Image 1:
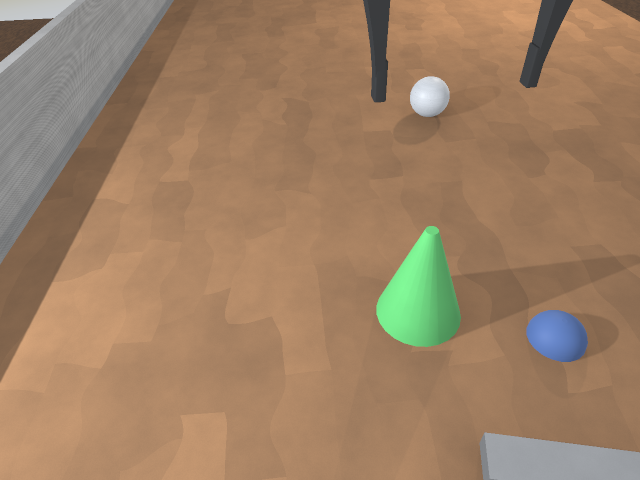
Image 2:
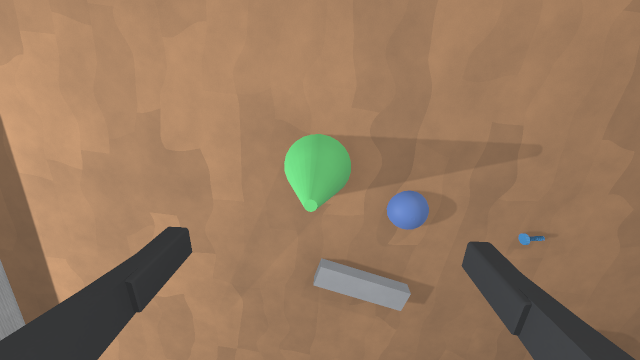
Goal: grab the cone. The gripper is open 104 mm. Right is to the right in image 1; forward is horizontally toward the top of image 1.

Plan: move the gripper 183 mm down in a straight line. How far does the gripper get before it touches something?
All the way
